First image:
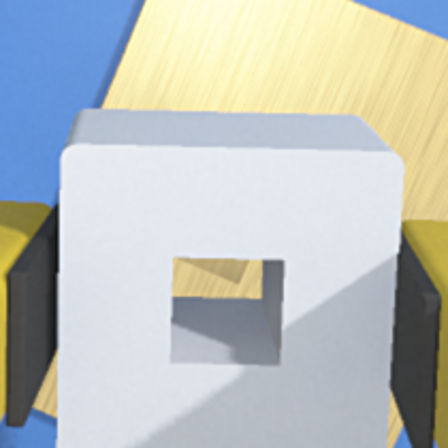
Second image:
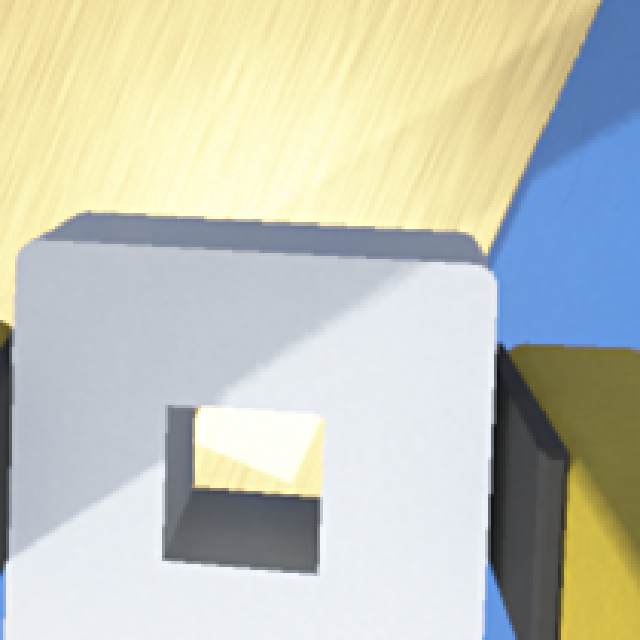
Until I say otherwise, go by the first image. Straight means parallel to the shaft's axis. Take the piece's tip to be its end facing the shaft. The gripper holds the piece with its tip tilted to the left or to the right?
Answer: The tip is tilted to the left.
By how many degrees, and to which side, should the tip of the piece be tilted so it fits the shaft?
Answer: 4.2° to the right
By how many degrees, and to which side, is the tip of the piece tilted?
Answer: 4.2° to the left
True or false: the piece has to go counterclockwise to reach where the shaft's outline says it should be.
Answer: False.
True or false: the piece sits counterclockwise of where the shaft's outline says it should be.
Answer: True.
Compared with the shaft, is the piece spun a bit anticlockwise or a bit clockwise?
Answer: anticlockwise
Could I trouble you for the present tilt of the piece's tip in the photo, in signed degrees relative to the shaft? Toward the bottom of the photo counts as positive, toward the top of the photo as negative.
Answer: -4.4°
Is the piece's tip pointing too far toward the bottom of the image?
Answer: No
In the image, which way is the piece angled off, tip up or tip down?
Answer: Tip up
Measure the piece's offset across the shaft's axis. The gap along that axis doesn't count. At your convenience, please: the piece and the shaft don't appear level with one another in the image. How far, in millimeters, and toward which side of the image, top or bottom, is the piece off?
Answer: Toward the bottom, 0.9 mm
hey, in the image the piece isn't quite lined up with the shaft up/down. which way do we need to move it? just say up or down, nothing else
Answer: up
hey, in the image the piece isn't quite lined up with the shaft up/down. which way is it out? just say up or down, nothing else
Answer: down
